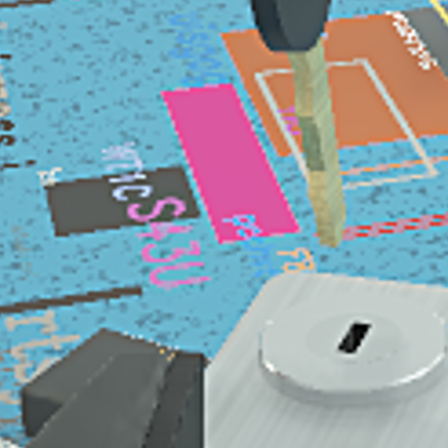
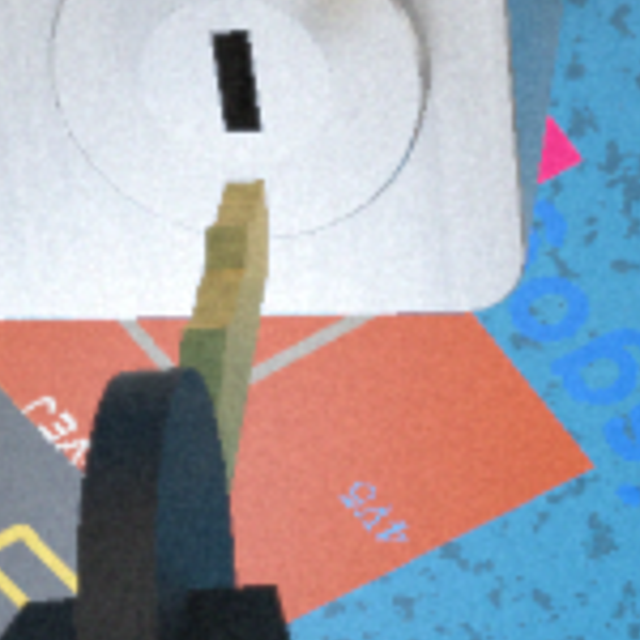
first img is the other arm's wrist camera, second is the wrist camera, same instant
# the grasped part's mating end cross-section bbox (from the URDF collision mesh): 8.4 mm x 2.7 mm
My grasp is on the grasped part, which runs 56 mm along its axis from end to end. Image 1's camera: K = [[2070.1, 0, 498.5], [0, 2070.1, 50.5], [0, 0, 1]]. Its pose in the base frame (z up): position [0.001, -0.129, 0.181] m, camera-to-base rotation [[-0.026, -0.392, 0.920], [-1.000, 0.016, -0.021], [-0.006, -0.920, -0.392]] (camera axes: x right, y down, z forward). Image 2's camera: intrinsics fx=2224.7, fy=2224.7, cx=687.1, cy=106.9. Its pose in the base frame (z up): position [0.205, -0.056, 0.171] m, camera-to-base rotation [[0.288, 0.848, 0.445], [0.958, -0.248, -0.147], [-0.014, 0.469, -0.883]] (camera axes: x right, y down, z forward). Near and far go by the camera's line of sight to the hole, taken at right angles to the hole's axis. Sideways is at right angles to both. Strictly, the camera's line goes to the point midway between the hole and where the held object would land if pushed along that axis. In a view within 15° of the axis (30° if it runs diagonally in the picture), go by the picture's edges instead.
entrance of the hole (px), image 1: [354, 337]
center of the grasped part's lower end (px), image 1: [331, 242]
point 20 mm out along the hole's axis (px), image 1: [349, 218]
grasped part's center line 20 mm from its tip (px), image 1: [313, 119]
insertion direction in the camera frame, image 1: [0.01, 0.92, 0.39]
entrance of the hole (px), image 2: [236, 81]
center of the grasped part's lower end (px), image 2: [246, 196]
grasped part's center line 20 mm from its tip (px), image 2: [214, 355]
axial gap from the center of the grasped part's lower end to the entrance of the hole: 15 mm
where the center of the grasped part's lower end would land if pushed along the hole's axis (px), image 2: [283, 97]
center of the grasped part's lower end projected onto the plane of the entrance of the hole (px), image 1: [335, 330]
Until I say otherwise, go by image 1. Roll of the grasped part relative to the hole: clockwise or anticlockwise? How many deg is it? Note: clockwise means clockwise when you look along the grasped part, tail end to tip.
0.0°
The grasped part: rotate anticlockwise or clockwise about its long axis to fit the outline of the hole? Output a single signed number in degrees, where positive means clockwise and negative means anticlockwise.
0.0
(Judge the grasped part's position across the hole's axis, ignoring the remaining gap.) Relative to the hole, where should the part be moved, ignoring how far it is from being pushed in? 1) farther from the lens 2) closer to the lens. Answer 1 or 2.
2
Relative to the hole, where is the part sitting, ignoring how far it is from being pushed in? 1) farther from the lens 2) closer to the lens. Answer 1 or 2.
1
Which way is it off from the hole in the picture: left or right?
Left
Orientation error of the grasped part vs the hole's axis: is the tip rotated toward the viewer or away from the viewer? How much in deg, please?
1.2° toward
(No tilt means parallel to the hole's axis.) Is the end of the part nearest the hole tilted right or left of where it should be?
right
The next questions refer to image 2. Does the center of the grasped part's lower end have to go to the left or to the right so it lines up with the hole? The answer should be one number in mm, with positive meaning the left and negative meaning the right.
4
